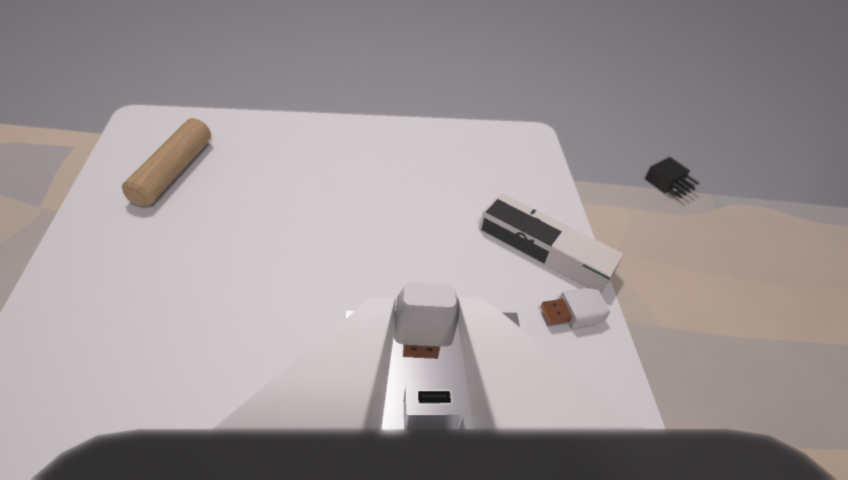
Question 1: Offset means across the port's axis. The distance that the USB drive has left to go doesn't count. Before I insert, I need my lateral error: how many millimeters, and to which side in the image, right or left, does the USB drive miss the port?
8.0 mm, left
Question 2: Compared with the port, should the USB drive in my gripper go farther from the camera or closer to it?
It should go farther from the camera.
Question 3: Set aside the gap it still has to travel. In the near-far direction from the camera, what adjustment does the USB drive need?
Move it farther from the camera.
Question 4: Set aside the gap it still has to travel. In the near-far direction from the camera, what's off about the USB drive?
It's too near the camera.
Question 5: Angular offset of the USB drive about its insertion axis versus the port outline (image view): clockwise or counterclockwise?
clockwise
